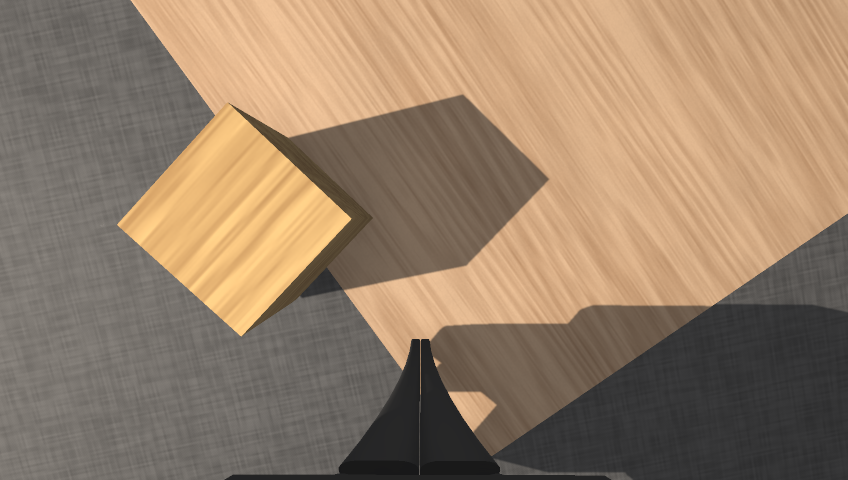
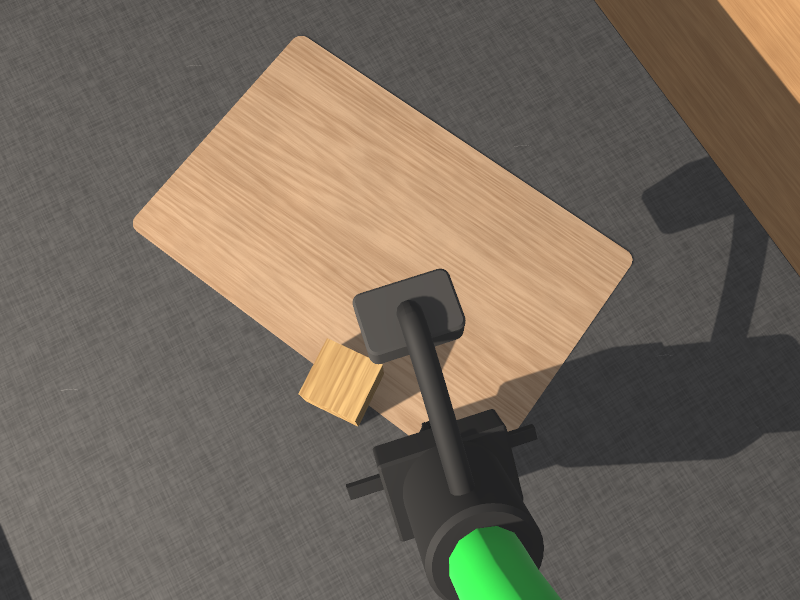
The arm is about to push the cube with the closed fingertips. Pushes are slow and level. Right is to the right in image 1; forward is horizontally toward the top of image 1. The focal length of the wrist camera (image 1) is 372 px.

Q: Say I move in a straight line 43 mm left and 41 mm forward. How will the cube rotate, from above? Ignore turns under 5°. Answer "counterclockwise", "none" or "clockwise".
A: none
